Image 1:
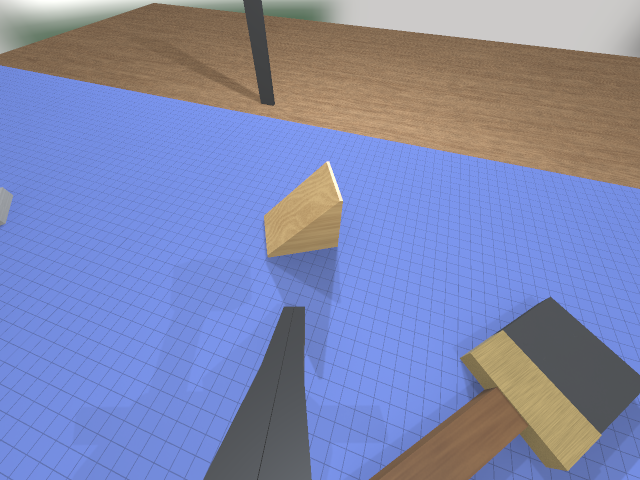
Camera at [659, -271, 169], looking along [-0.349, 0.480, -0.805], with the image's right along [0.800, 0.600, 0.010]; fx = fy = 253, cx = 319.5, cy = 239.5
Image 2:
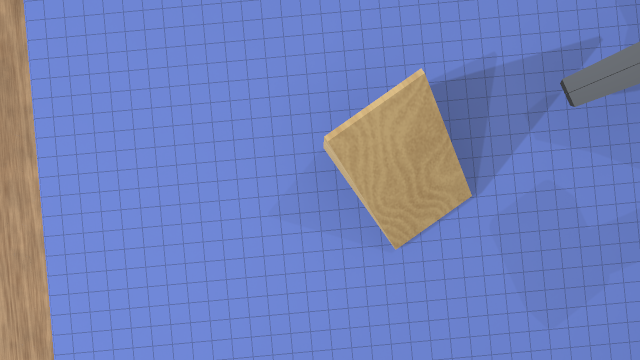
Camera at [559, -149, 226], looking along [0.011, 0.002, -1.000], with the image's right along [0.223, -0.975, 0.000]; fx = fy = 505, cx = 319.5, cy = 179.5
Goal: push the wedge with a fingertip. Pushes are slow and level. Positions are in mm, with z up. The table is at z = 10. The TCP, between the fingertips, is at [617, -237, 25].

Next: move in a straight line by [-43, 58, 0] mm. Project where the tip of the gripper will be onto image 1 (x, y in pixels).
[301, 219]

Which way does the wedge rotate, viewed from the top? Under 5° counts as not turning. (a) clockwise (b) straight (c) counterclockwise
a

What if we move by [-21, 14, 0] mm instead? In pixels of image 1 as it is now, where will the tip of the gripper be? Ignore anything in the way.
[283, 278]
